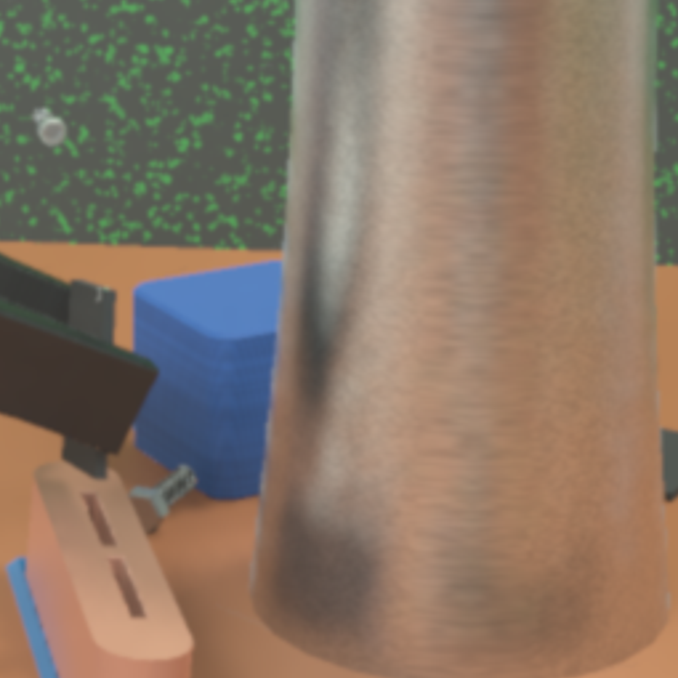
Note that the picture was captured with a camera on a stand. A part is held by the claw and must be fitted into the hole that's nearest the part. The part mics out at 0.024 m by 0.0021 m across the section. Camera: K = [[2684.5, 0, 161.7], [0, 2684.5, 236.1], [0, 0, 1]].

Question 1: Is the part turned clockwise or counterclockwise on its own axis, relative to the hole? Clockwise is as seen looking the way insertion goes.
counterclockwise
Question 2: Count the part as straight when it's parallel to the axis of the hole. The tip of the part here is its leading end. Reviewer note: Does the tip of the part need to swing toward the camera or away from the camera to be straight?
The tip needs to swing 13° away from the camera.
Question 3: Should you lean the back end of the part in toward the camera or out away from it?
toward
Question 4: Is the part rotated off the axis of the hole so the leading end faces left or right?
right
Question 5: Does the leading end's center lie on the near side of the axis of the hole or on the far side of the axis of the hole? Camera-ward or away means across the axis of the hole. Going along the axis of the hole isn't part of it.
far side
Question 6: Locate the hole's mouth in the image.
(99, 518)
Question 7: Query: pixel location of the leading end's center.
(83, 470)
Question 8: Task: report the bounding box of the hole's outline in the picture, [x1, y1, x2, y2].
[81, 491, 118, 546]
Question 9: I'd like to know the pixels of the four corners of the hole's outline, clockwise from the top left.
(81, 491), (95, 491), (118, 546), (103, 546)
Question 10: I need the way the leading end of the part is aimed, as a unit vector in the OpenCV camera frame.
[-0.05, 1.00, 0.05]
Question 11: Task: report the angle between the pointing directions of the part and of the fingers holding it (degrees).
70°
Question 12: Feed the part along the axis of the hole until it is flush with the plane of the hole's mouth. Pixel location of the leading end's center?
(80, 506)
